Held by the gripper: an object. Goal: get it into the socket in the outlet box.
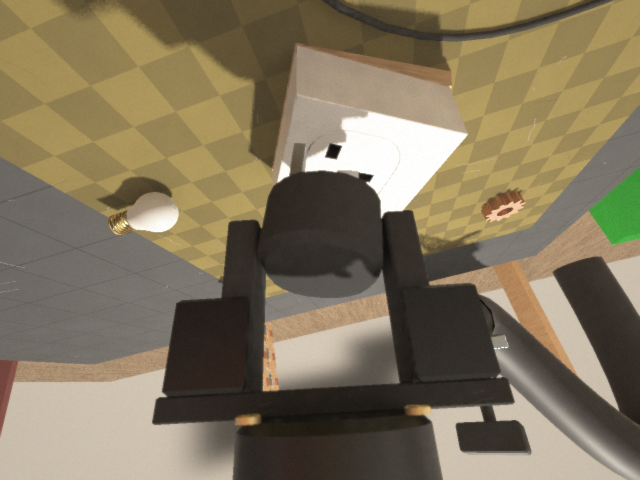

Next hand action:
Swing the object's tail end 5.8 deg to the right, pivoting on its tip. Turn it 17.3 deg clockwise, as seen from its tail end. Shift the object 7 mm to the right and 13 mm further from the camera. Then push it straight in.
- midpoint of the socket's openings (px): (346, 174)
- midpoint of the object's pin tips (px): (328, 172)
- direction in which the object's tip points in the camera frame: [0.07, -0.87, 0.49]
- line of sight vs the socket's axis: 47.8 deg
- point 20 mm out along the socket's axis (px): (350, 211)
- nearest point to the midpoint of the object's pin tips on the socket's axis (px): (348, 191)
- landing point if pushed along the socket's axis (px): (326, 154)
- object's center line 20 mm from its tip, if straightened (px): (330, 215)
